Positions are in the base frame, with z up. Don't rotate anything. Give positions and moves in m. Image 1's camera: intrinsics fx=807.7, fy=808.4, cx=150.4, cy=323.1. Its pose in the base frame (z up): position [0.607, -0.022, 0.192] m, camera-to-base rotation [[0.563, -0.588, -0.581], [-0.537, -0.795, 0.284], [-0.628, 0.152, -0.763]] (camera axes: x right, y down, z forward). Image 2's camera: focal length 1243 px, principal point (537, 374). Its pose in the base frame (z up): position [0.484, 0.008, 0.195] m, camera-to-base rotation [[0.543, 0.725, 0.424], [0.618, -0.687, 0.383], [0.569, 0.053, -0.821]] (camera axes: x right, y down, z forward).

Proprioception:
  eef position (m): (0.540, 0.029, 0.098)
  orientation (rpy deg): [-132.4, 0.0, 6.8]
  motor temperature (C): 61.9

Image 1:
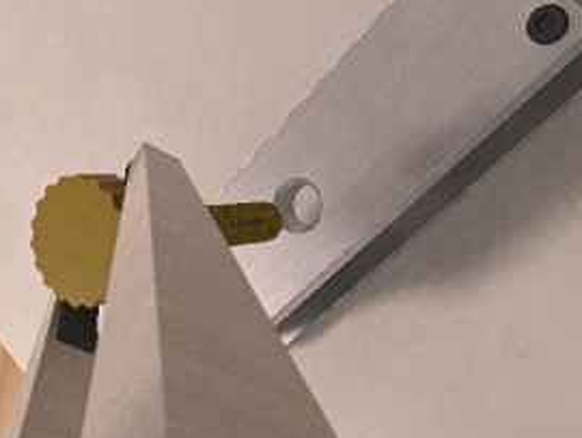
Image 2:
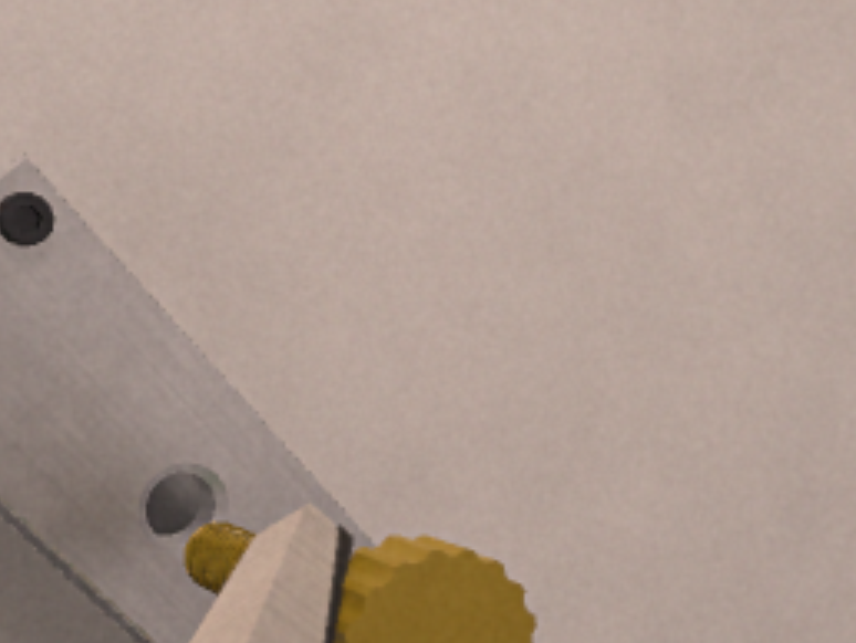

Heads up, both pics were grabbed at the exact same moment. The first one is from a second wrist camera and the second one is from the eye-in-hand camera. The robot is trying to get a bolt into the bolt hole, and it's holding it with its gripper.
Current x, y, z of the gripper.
(0.540, 0.029, 0.098)
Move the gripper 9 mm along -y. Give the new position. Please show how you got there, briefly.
Now at (0.540, 0.029, 0.098)
Move by (0.000, -0.009, 0.000)
x: 0.540 + 0.000 = 0.540
y: 0.029 - 0.009 = 0.020
z: 0.098 + 0.000 = 0.098
=> (0.540, 0.020, 0.098)
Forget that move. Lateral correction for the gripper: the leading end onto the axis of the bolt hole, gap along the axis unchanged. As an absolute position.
(0.540, 0.033, 0.098)
